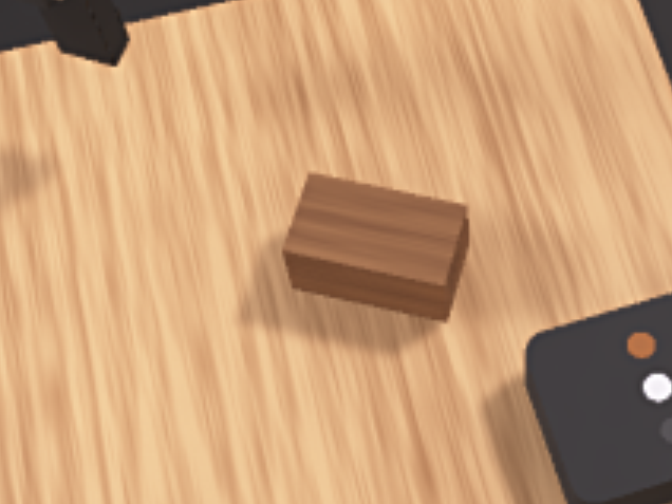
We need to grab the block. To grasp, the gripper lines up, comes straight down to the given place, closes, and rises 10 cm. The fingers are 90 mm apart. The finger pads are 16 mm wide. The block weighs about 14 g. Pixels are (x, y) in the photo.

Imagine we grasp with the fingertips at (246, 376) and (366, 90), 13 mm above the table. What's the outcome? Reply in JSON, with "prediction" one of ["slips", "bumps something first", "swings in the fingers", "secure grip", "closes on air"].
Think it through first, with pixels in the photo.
Way in: clear.
The fingers overlap it by 10 mm from their tips.
Width at the pads: 24 mm
Once gripped, the pads press on it head-on.
Weight: about 14 g
Center of mass: (378, 247), 18 mm horizontally from the middle of where it's gripped
The pads can hold that.
Answer: {"prediction": "secure grip"}
